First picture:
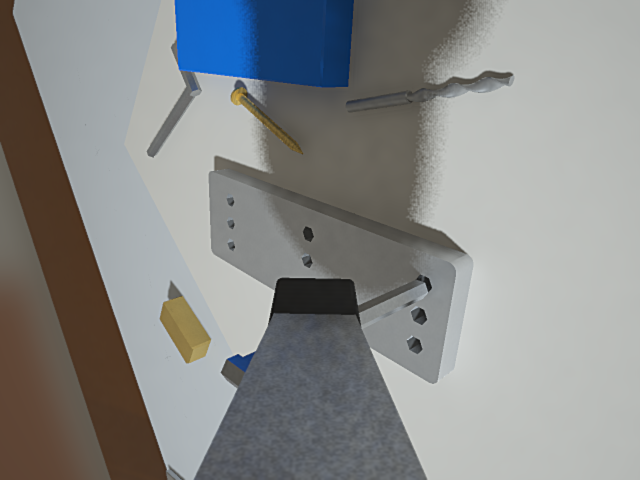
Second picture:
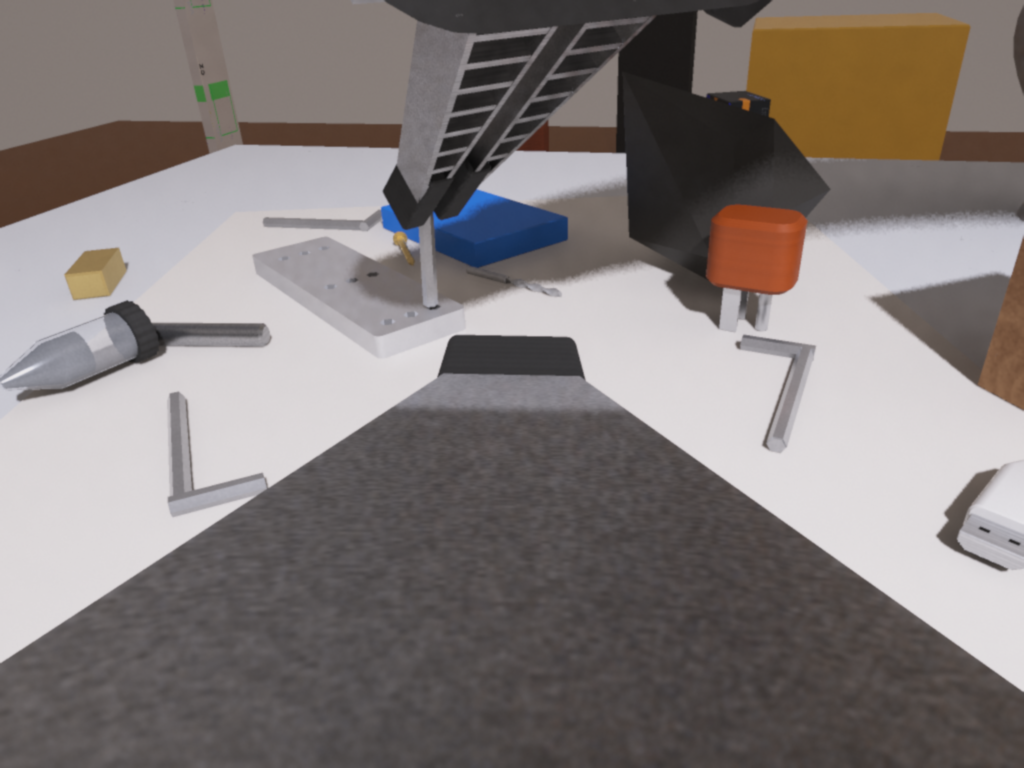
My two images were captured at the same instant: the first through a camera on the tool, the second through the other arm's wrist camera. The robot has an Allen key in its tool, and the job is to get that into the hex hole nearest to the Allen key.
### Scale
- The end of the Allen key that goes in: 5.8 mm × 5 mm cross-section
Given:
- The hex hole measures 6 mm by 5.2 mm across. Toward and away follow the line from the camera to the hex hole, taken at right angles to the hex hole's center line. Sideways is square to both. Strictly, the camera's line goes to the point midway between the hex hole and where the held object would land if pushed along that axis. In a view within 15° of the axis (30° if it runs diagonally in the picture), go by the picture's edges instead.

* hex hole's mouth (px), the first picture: (423, 284)
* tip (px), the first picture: (420, 288)
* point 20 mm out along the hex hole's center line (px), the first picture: (378, 306)
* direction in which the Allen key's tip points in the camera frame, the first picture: [0.71, -0.19, 0.68]
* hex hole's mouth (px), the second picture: (433, 306)
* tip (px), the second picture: (430, 305)
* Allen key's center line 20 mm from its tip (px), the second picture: (428, 256)
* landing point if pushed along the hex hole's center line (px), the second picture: (430, 307)
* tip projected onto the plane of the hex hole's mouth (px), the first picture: (422, 287)
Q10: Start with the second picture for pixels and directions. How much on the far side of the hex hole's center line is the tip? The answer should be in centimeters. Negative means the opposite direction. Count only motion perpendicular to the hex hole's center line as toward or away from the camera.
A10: 0.0
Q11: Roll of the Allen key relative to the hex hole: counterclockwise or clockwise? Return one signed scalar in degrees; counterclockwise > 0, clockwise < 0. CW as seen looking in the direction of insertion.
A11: 2
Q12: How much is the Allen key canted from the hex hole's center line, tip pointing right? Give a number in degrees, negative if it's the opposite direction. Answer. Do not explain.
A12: -3
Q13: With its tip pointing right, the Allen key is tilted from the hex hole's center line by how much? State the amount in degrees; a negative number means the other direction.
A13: -3
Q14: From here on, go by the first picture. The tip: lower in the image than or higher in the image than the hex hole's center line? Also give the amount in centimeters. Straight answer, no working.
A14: 0.1 cm lower
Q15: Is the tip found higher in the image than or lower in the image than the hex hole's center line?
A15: lower
